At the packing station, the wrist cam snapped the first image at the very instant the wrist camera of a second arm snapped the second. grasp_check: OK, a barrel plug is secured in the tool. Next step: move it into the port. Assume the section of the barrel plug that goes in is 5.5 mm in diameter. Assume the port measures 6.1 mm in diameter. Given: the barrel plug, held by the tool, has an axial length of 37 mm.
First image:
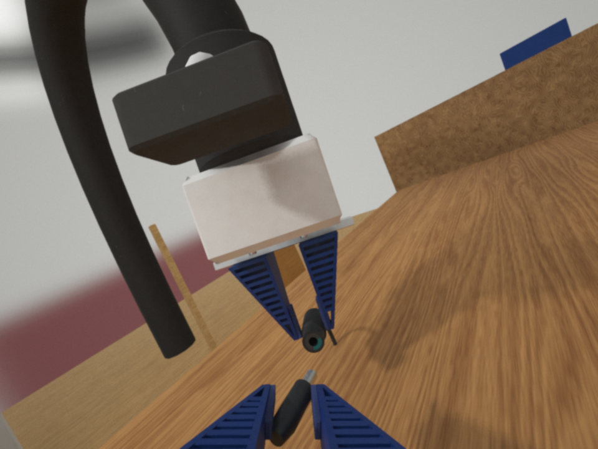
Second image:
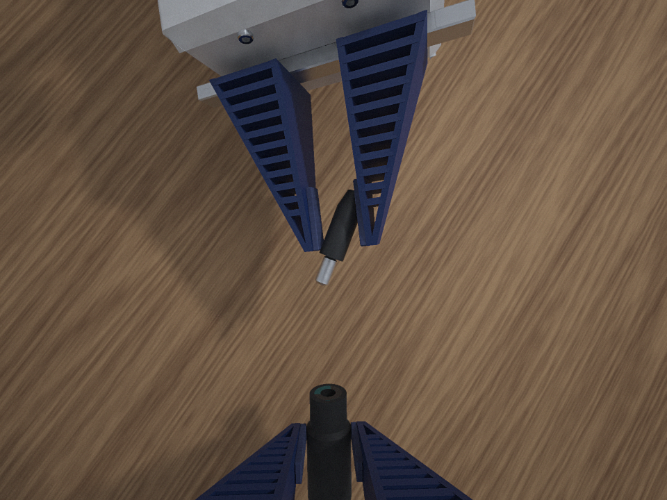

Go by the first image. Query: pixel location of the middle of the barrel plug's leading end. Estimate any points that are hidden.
(312, 373)
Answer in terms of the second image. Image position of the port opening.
(328, 392)
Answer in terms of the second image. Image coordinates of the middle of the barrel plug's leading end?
(320, 284)
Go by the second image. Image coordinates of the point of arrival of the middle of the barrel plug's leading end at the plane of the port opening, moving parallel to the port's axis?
(322, 397)
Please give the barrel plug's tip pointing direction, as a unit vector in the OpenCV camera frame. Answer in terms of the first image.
[0.41, -0.15, 0.90]
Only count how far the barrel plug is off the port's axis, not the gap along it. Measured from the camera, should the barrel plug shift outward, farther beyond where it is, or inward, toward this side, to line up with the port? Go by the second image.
Outward
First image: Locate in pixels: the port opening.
(313, 341)
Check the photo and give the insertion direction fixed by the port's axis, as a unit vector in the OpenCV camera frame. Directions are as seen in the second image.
[0.02, 1.00, 0.04]
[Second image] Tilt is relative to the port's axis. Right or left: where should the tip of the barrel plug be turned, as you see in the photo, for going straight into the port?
right
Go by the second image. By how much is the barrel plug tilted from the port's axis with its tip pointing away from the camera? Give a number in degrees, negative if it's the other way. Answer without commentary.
-2
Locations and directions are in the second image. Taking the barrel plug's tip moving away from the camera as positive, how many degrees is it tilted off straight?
-2°
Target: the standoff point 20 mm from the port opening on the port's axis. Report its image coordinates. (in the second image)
(327, 343)
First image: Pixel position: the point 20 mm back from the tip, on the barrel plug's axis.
(295, 403)
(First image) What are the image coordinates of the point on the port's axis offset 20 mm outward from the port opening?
(312, 356)
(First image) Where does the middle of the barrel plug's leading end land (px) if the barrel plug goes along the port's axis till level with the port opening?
(314, 335)
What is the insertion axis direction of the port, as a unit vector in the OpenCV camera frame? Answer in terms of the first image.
[0.08, 0.00, 1.00]
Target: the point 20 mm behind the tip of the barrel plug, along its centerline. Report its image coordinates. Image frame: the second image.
(339, 235)
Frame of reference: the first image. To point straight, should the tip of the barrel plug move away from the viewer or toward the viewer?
away
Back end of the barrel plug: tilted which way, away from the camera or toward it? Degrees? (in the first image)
Away from the camera, 10°
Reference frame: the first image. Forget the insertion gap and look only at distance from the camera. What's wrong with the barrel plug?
Too close to the camera.
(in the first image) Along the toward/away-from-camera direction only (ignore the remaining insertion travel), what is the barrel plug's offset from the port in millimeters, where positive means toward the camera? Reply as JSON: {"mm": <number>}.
{"mm": 3.9}
